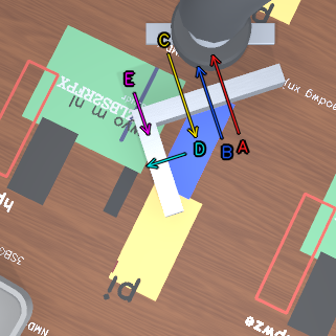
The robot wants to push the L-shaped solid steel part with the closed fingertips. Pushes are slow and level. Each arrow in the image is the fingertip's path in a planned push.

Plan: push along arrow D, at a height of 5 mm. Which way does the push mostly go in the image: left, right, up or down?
left

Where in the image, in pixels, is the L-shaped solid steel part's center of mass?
(190, 125)

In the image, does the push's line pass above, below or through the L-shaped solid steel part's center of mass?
Below it

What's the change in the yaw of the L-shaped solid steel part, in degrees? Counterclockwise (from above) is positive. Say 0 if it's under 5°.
-10
